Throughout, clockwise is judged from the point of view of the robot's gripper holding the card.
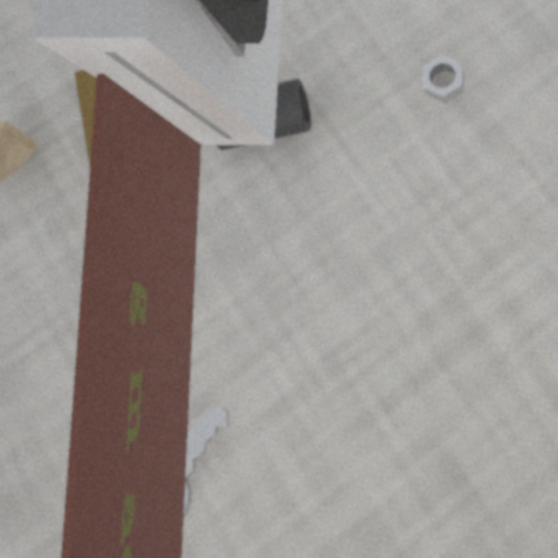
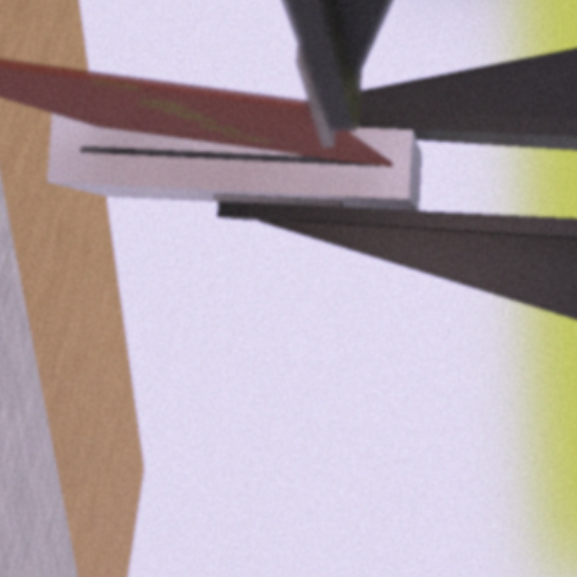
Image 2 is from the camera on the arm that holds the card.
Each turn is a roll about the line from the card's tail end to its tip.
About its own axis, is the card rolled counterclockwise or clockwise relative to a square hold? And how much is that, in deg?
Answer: 7° clockwise
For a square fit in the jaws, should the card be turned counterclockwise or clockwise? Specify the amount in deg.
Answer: 7° counterclockwise
